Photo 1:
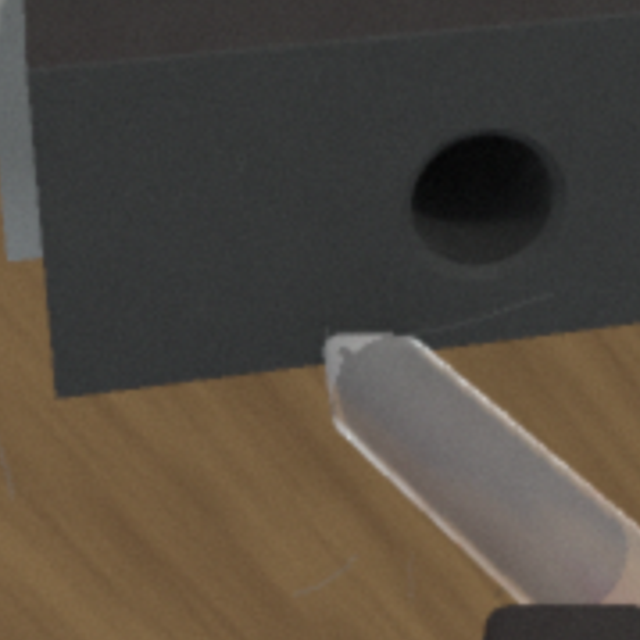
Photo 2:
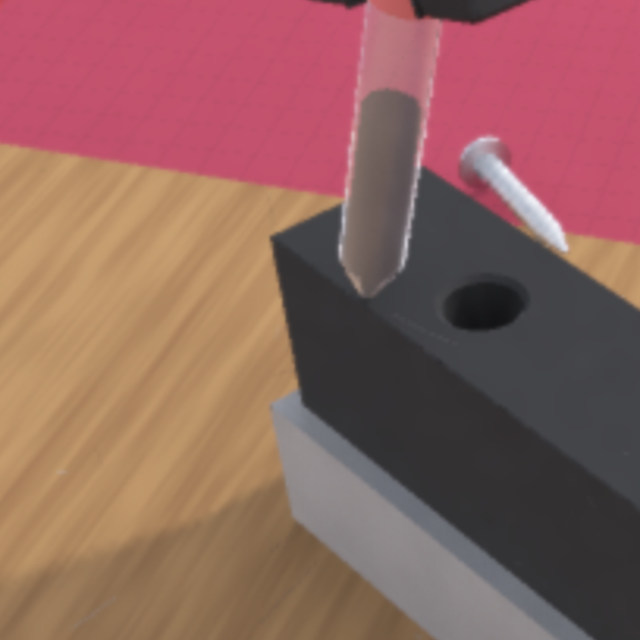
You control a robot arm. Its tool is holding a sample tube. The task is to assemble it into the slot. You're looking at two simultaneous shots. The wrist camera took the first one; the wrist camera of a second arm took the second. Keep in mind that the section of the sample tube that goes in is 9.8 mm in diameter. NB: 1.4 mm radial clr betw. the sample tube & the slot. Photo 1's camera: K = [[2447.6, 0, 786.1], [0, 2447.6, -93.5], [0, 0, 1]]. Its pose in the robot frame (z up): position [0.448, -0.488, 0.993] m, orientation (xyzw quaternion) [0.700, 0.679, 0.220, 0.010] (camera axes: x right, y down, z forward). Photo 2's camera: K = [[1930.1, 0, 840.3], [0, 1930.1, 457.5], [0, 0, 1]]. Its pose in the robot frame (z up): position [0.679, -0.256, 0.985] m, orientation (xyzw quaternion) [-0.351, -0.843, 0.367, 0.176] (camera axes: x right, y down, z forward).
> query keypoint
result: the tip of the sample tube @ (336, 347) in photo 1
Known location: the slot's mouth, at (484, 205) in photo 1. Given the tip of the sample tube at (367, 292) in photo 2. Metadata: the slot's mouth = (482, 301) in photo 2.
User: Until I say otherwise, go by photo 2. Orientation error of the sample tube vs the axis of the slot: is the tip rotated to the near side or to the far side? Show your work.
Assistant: If it were straight, the sample tube would be seen about 54° from end-on
It's seen about 38° from end-on
Its back end leans 54 - 38 = 16° to the near side, so its tip points to the far side
=> Far side
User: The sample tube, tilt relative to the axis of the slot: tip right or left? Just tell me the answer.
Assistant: Left
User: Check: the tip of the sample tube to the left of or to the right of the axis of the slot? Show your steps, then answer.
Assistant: Tip at (367, 292), slot at (482, 301)
Gap along the axis ≈ 0.5 mm
Pushed straight in, it lands at (367, 294)
Its miss has a component of 112.4 px left
Scale that way ≈ 6.62 px/mm
Offset = 112.4 / 6.62 = 17.0 mm
=> Left
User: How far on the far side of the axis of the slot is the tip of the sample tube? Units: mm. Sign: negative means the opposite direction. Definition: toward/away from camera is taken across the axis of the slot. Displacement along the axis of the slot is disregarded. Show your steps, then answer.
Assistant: Photo 2: tip at (367, 292), slot at (482, 301)
Photo 1: tip at (336, 347), slot at (484, 205)
Let g be the gap along the axis, d the offset away from photo 2's camera, and s the offset to the right in photo 2
s ≈ -17.0 mm
In photo 2 it looks 3.0 mm out along the axis: 0.8 g + 0.6 d + 0.02 s = 3.0
In photo 1 it looks 6.0 mm out along the axis: 0.46 g - 0.7 d - 0.54 s = 6.0
Solving: g = 0.5 mm, d = 4.9 mm
=> 4.9
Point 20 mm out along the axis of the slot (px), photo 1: (530, 312)
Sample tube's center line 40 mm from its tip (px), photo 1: (578, 564)
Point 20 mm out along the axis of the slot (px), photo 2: (470, 193)
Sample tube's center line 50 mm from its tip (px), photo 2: (398, 60)
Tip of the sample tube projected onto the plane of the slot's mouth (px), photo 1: (335, 344)
